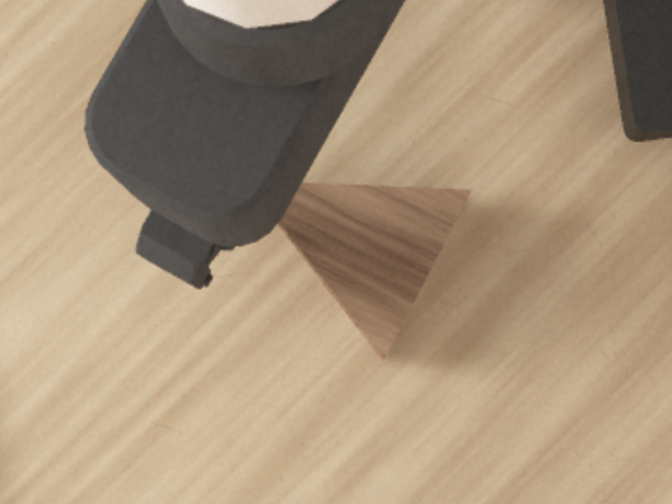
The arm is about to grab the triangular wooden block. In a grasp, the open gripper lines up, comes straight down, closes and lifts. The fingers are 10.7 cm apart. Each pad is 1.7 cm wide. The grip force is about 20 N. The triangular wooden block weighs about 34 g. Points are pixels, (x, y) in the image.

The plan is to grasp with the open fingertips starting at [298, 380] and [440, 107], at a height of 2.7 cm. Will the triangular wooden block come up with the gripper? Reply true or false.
false
